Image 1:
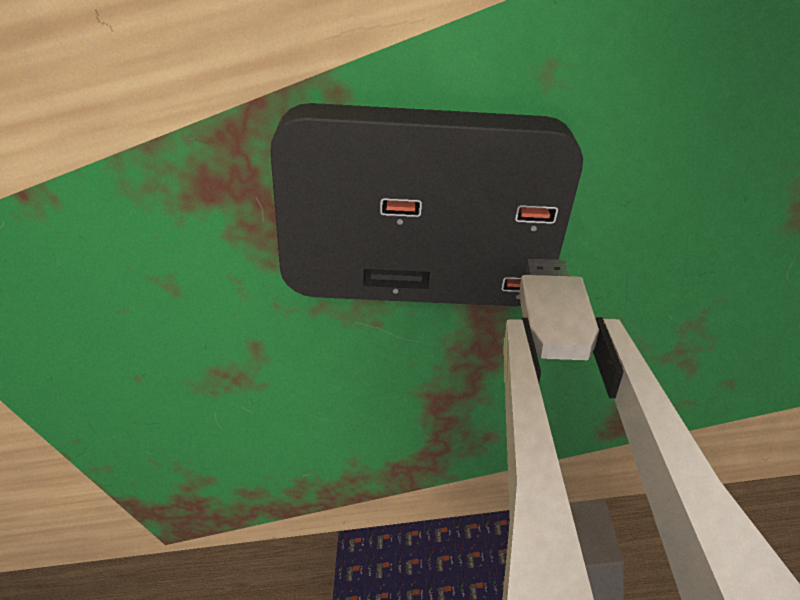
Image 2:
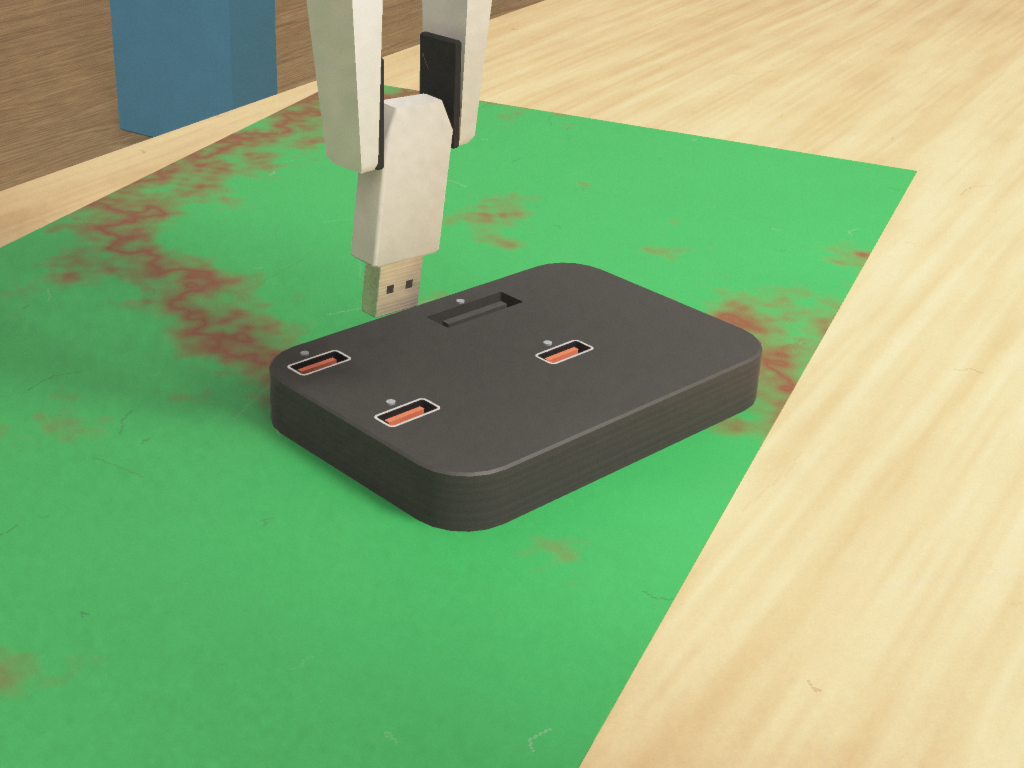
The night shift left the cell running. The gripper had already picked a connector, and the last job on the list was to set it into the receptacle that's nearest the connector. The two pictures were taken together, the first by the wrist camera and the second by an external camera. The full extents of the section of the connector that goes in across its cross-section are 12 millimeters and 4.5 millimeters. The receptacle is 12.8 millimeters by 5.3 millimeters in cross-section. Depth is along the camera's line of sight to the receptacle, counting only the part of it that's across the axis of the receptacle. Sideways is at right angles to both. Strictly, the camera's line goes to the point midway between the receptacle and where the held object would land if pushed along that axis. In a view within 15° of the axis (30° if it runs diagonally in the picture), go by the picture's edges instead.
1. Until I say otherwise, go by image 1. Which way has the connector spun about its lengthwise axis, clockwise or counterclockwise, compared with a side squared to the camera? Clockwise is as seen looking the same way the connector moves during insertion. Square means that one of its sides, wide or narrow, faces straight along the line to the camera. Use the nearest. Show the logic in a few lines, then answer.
Across its tip, its midline runs from [526, 264] to [564, 265]
Square to the camera, that would run from [526, 269] to [564, 260]
So it's rolled about 18° clockwise
Answer: clockwise
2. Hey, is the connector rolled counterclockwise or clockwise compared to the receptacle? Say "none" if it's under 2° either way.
counterclockwise
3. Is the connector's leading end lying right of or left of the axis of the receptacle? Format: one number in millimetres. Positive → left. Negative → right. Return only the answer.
2.4
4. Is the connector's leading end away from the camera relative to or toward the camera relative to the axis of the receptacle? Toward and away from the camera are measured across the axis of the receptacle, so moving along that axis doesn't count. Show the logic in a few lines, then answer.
Image 1: tip at [545, 264], receptacle at [536, 214]
Image 2: tip at [389, 308], receptacle at [407, 412]
Let g be the gap along the axis, d the offset away from image 1's camera, and s the offset to the right in image 1
s ≈ -2.4 mm
In image 1 it looks 16.1 mm out along the axis: 0.54 g + 0.84 d + 0.01 s = 16.1
In image 2 it looks 21.2 mm out along the axis: 0.88 g + 0.19 d - 0.43 s = 21.2
Solving: g = 21.8 mm, d = 5.2 mm
Answer: away
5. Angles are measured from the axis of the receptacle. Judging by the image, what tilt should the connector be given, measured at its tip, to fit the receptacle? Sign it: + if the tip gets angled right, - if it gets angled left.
-2°
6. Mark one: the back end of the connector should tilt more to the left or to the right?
right
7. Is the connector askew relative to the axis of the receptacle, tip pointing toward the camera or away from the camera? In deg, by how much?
away, 5°
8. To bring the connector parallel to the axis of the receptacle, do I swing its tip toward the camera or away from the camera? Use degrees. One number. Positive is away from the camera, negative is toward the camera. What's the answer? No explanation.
-5
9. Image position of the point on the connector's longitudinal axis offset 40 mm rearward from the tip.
[563, 343]
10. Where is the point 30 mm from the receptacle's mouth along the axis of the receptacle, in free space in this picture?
[553, 264]
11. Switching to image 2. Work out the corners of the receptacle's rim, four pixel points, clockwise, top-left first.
[375, 417], [422, 399], [439, 408], [391, 426]
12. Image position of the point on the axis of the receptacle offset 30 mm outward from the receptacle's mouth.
[409, 279]
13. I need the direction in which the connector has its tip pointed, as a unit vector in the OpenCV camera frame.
[-0.13, 0.89, 0.44]
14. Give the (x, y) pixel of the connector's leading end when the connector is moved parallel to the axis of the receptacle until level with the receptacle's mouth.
[388, 402]
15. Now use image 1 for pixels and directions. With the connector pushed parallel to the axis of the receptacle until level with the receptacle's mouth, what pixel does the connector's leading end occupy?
[533, 229]
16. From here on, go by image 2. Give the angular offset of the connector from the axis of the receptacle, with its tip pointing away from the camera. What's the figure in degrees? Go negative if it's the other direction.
0
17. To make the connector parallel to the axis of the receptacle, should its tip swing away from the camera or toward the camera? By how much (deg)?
0°
